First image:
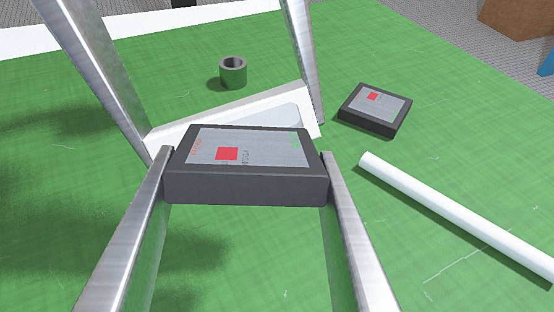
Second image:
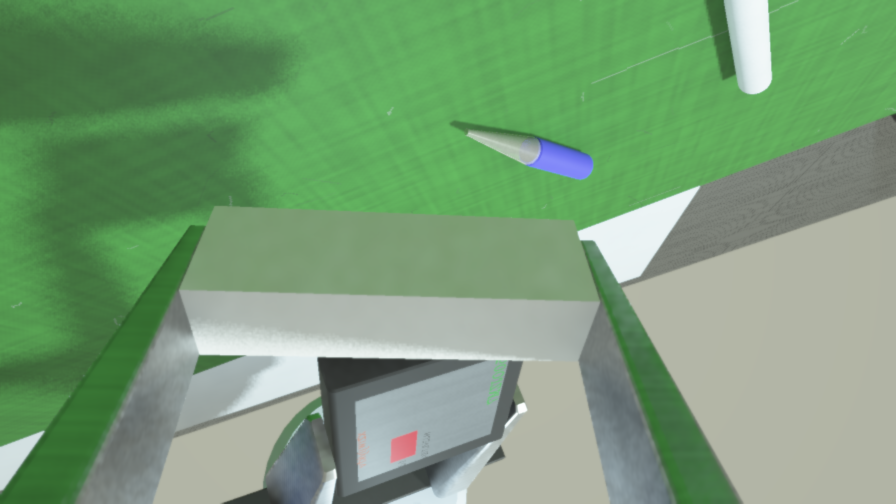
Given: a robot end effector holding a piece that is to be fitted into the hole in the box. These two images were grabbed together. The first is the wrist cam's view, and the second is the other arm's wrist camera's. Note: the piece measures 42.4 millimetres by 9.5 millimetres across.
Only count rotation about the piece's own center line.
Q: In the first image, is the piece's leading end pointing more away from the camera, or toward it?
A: away
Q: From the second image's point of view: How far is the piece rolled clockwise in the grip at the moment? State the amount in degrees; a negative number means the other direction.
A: 0
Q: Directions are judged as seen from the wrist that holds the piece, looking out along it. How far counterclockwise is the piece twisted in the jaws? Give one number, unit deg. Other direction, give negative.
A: 0
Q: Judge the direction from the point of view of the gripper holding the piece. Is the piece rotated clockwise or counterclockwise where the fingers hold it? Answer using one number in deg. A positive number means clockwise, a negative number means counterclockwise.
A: 0
